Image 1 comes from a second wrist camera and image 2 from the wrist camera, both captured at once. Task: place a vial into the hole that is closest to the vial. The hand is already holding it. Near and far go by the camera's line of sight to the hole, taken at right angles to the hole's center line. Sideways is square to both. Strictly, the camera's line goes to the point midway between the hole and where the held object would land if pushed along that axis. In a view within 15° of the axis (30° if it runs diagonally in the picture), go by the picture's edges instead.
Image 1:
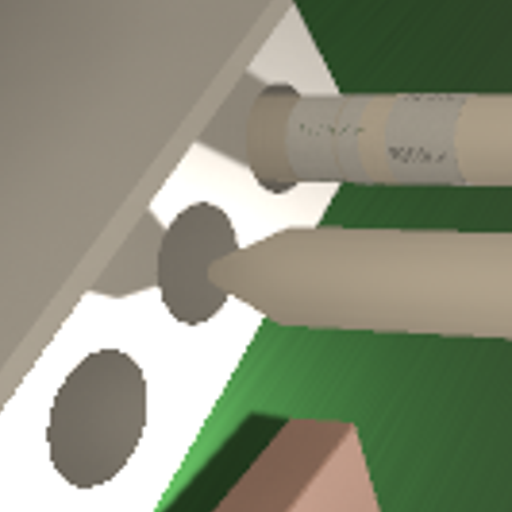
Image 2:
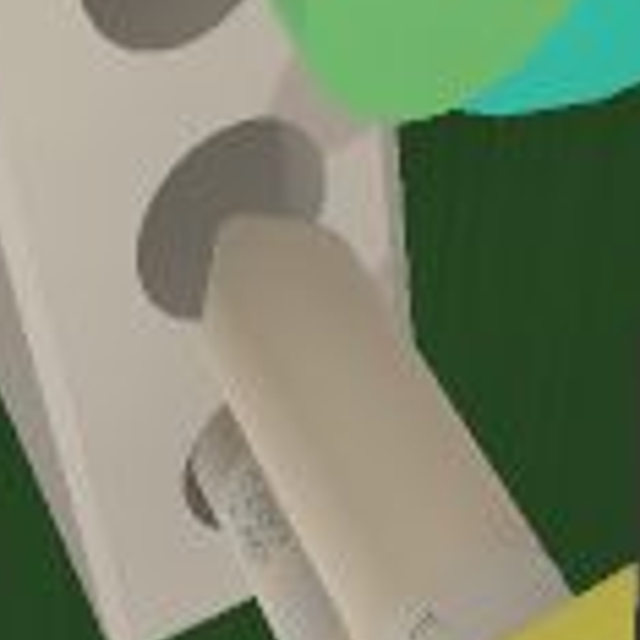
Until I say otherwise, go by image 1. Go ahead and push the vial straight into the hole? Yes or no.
Yes. It's lined up and straight, so push it straight in.
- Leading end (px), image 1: x=215, y=272
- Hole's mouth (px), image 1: x=199, y=263
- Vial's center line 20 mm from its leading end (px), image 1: x=343, y=278
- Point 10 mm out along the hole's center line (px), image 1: x=261, y=266
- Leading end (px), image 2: x=234, y=233
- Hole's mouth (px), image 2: x=230, y=224
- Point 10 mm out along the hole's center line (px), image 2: x=266, y=285
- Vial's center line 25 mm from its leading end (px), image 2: x=329, y=396
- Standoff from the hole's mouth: 3.0 mm
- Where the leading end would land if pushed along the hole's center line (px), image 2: x=224, y=215
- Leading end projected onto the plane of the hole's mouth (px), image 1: x=197, y=271
